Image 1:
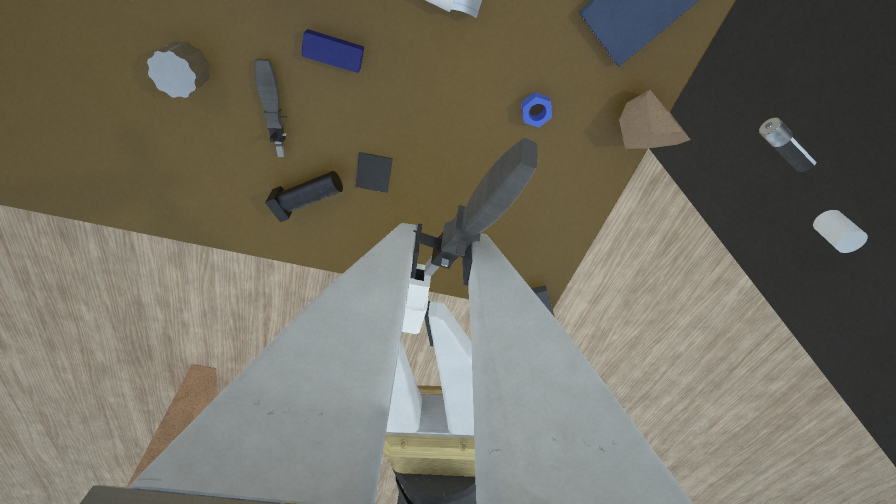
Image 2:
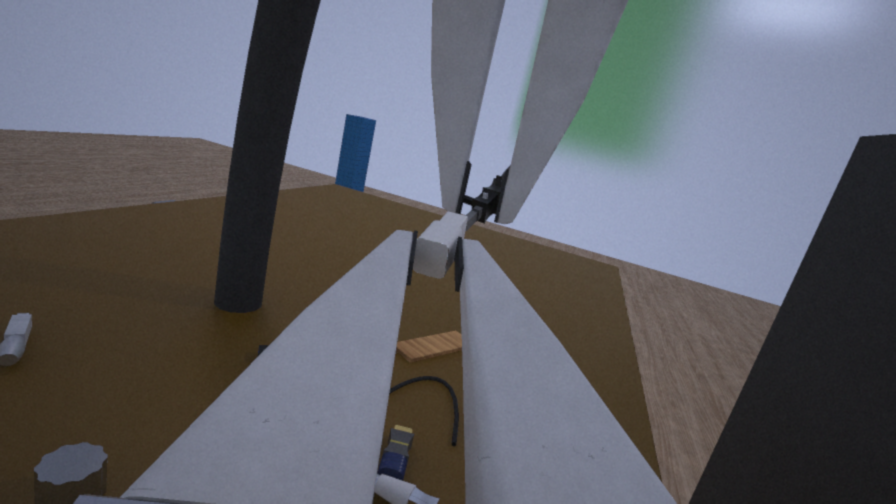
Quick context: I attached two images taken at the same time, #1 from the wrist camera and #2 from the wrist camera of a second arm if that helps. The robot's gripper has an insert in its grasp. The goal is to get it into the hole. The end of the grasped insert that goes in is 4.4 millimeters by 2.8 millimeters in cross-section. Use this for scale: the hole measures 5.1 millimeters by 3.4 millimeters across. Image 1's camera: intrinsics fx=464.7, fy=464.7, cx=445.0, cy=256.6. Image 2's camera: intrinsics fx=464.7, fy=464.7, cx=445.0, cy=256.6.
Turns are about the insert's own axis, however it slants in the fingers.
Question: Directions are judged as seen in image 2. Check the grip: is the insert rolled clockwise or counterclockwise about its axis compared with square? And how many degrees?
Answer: counterclockwise, 2.0°
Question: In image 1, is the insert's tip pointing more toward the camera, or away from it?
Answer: away
